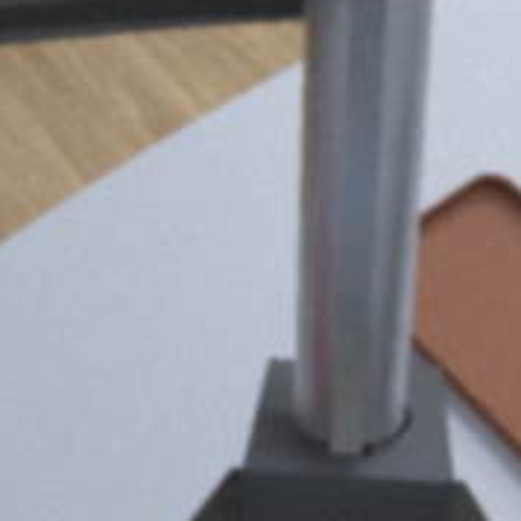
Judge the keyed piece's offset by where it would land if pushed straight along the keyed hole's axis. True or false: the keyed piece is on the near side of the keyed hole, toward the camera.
True
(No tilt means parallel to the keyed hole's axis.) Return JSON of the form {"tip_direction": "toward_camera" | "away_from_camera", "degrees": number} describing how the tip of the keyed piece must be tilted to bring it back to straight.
{"tip_direction": "away_from_camera", "degrees": 3}
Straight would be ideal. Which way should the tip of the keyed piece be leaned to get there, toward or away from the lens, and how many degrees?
Away from the lens, 3°
